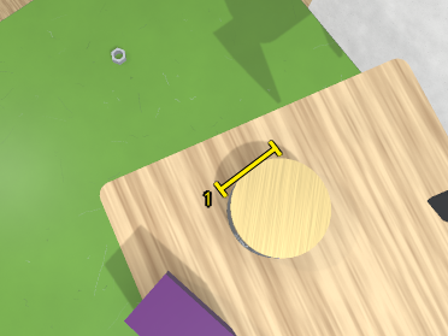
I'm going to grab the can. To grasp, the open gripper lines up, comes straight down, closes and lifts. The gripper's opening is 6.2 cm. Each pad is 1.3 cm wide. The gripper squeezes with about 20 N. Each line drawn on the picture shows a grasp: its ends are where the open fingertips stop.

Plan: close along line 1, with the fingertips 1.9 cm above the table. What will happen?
It slips out as the fingers close.
